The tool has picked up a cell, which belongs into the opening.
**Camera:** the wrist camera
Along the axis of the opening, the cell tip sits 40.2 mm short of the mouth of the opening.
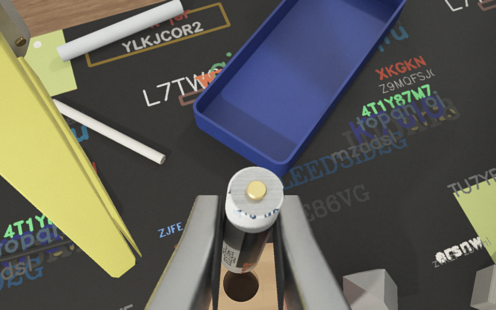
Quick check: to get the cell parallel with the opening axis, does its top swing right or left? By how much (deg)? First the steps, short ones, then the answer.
Leading end at (239, 253)
50 mm back along its center line: (256, 191)
If it were straight, that would be at (236, 208)
The difference has a component of 20.2 px right
At about 4.05 px/mm, that's 20.2 / 4.05 = 5.0 mm
Its top leans asin(5.0 / 50) = 6° that way, so its leading end points left
So: Left, 6°
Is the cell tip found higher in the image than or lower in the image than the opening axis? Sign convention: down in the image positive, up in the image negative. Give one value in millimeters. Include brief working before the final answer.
Leading end at (239, 253), opening at (241, 283)
Gap along the axis ≈ 40.2 mm
Pushed straight in, it lands at (241, 273)
Its miss has a component of 9.3 px up in the image
Scale that way ≈ 2.42 px/mm
Offset = 9.3 / 2.42 = 3.8 mm
So: -3.8
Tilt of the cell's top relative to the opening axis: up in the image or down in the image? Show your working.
Leading end at (239, 253)
50 mm back along its center line: (256, 191)
If it were straight, that would be at (236, 208)
The difference has a component of 17.9 px up in the image
At about 3.85 px/mm, that's 17.9 / 3.85 = 4.6 mm
Its top leans asin(4.6 / 50) = 5° that way, so its leading end points down in the image
So: Up
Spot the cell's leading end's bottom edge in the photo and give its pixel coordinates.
(239, 273)
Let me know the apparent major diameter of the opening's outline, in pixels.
37 px
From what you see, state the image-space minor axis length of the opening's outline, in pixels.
36 px
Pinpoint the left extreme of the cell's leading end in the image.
(218, 252)
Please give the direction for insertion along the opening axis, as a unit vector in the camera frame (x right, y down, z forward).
[0.00, 0.41, 0.91]
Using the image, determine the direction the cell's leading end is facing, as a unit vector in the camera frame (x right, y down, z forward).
[-0.10, 0.50, 0.86]
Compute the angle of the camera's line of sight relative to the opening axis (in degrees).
9°
